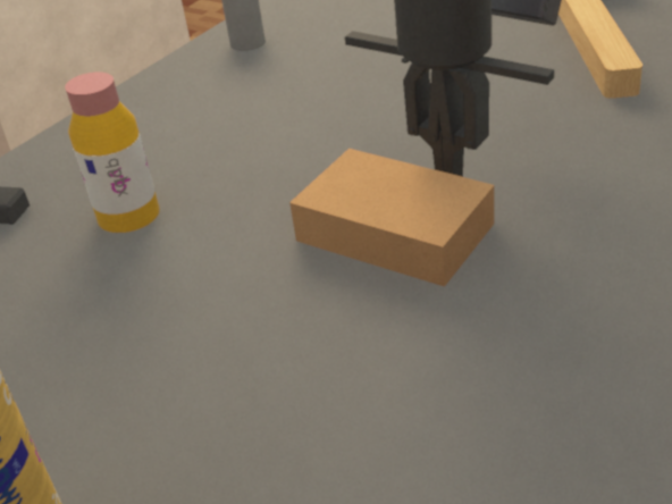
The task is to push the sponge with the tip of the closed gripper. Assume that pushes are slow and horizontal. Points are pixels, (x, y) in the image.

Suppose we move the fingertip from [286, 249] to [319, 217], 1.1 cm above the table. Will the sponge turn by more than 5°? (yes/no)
yes
